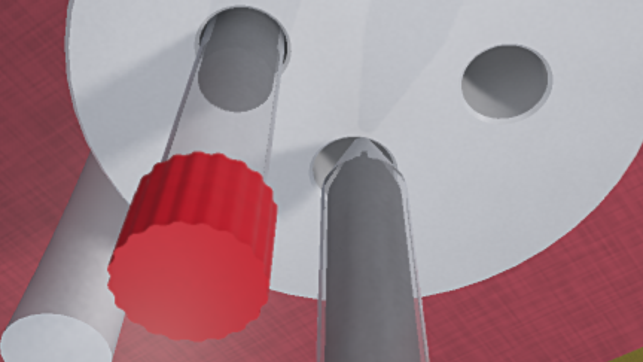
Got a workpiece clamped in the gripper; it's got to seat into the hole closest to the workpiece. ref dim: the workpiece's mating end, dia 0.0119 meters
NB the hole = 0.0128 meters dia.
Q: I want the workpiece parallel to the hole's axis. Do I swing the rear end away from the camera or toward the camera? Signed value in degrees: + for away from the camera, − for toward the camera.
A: 0
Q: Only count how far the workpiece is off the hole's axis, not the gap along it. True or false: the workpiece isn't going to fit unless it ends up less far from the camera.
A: False
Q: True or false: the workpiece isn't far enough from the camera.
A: True
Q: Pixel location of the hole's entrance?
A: [353, 172]
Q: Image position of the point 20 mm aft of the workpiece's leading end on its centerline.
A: [366, 241]
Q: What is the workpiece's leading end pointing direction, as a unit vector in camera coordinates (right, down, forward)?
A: [0.00, -0.42, 0.91]
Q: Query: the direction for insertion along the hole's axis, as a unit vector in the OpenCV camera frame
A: [0.00, -0.42, 0.91]
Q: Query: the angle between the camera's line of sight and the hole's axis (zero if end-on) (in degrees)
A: 39
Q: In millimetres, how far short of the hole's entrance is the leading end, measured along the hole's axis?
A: 2 mm
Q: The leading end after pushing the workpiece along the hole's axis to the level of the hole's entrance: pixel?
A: [361, 138]
